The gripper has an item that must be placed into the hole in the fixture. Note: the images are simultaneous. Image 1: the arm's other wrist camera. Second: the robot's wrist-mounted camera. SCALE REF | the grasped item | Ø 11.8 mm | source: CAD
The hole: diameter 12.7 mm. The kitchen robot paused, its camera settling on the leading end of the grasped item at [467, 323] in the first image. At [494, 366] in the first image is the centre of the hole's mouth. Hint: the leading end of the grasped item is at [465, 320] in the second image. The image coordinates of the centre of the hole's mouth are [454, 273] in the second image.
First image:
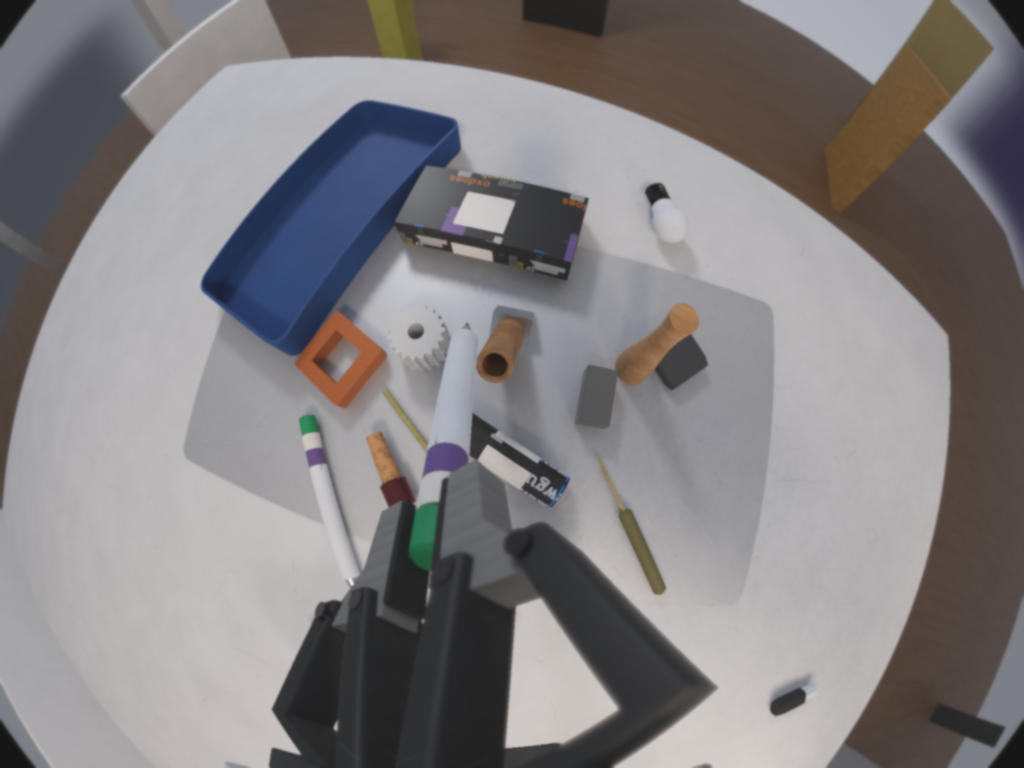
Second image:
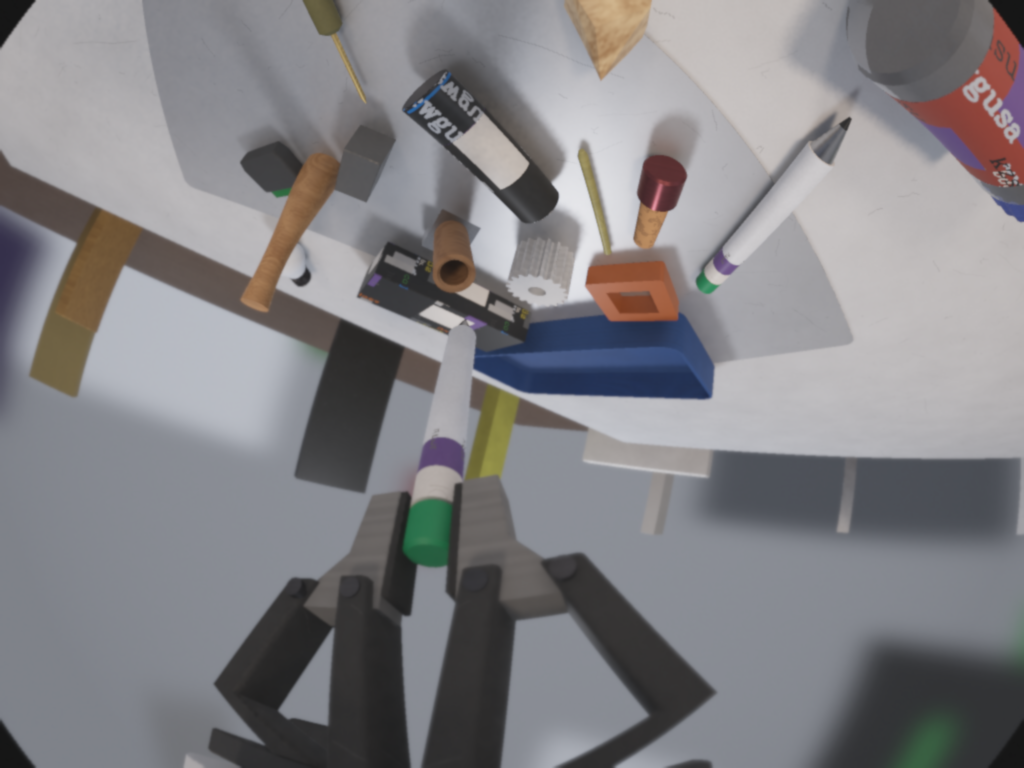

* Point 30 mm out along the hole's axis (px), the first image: [480, 394]
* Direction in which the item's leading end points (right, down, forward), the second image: [-0.04, -0.54, 0.84]
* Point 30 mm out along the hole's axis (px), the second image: [457, 309]
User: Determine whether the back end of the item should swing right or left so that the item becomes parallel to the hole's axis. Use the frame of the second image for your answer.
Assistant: Right
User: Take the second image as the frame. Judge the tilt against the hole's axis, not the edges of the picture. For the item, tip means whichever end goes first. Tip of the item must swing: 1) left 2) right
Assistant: 1
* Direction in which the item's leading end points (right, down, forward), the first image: [-0.04, -0.54, 0.84]
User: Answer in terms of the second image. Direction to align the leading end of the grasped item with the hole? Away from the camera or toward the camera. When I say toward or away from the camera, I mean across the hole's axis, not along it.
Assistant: Toward
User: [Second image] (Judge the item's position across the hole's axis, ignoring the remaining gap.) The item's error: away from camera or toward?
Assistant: Away from the camera.
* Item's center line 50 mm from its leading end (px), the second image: [455, 376]
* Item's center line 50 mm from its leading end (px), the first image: [458, 380]
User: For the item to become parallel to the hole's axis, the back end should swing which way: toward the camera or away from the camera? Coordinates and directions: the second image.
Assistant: Away
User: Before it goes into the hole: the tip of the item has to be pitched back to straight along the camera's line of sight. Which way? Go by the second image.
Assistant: Toward the lens
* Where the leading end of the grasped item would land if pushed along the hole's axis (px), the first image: [467, 323]
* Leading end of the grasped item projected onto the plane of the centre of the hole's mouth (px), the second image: [465, 319]
